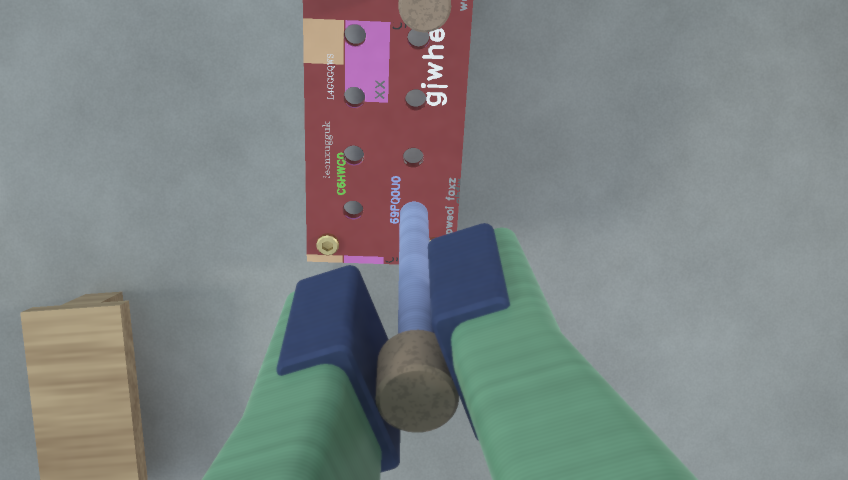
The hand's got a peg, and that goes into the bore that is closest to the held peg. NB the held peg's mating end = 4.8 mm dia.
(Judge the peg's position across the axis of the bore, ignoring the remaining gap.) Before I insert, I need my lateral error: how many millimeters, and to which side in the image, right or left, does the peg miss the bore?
1.0 mm, left
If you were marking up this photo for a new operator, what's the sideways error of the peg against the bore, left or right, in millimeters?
Left, 1.0 mm
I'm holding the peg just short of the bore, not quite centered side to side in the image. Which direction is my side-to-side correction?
Rightward.
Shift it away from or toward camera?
Toward
